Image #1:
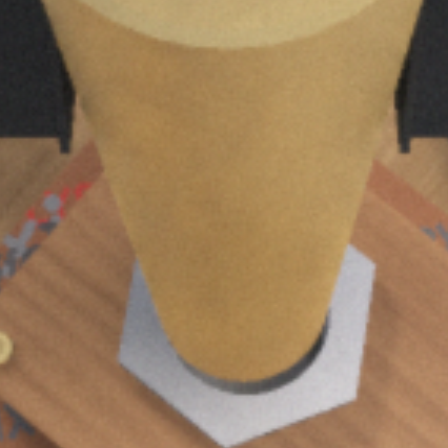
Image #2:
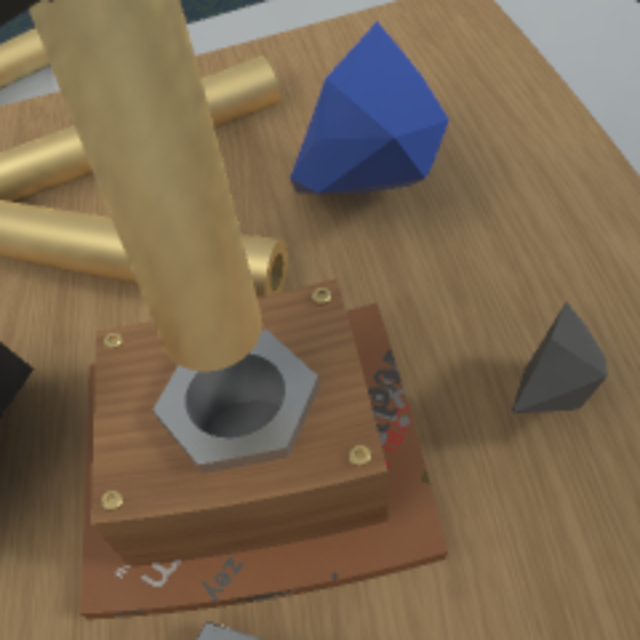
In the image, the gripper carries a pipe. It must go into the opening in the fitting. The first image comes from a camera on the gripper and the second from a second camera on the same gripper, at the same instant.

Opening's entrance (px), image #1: [247, 312]
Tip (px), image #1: [242, 297]
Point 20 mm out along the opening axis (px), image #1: [248, 291]
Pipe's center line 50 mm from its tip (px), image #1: [240, 216]
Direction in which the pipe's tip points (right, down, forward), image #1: [0.01, 0.19, 0.98]
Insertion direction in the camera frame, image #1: [0.00, 0.18, 0.98]
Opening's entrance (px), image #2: [234, 394]
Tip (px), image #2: [211, 329]
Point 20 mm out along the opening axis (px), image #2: [220, 351]
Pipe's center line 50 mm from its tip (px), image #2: [160, 171]
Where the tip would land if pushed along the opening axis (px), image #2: [231, 388]
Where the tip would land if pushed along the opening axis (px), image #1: [241, 324]
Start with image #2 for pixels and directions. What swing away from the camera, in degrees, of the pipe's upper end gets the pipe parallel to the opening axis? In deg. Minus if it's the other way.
0.2
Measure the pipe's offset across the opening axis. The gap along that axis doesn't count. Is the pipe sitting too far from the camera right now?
Yes
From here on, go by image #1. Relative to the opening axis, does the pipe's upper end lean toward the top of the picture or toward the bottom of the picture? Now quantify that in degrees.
Up, 0.6°
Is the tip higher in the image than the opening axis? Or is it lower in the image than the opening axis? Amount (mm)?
Lower, 1.9 mm
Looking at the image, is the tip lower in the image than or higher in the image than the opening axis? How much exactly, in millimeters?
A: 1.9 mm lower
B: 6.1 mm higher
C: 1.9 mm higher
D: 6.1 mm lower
A
